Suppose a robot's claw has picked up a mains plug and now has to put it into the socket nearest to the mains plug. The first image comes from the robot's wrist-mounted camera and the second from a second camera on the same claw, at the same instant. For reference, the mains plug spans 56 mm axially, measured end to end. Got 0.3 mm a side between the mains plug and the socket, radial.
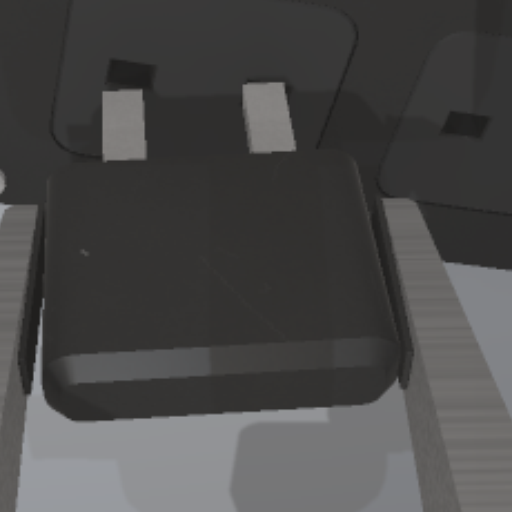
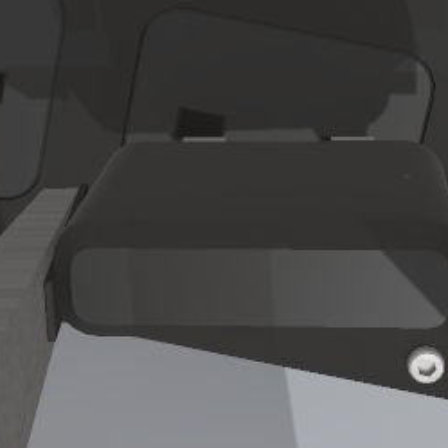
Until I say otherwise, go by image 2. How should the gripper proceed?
Tilt the mains plug's tail end 2° to the right and 3° away from the viewer, pivoting on its tip. Turn it 13° clockwise, as seen from its tail end. Move the mains plug 1.1 mm to the left. Then slide it straight in.
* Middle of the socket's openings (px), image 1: (199, 85)
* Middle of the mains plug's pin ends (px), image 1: (192, 94)
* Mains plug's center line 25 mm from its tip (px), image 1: (204, 209)
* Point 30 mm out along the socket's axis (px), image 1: (206, 215)
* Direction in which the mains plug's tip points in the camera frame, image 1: [-0.06, -0.74, 0.67]
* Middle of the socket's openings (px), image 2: (271, 142)
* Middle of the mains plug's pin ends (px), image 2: (278, 149)
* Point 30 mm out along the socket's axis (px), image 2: (269, 214)
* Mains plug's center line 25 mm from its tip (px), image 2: (271, 198)
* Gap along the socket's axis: 2.6 mm
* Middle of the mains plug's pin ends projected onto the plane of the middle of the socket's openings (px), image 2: (278, 143)
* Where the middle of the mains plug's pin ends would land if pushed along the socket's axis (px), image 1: (192, 84)
